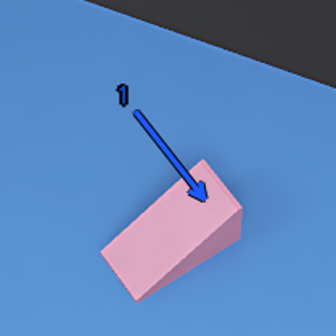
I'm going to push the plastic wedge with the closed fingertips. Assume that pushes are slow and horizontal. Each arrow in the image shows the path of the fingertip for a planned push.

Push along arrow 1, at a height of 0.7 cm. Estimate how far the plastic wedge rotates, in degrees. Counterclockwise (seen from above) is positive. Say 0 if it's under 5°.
-21
